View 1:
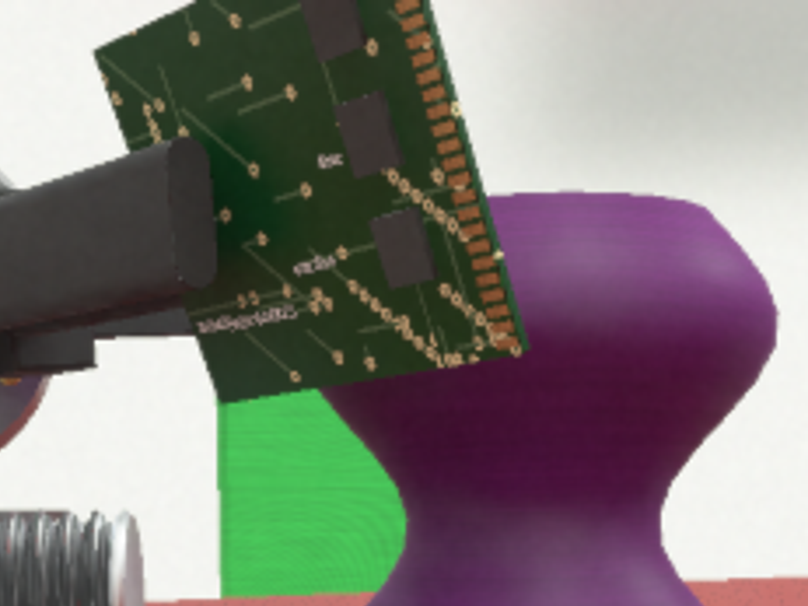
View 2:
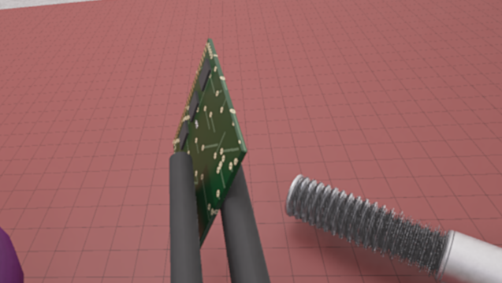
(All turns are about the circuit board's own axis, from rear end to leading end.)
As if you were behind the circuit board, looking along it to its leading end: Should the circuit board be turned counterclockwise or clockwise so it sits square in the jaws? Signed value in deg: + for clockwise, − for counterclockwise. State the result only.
-18
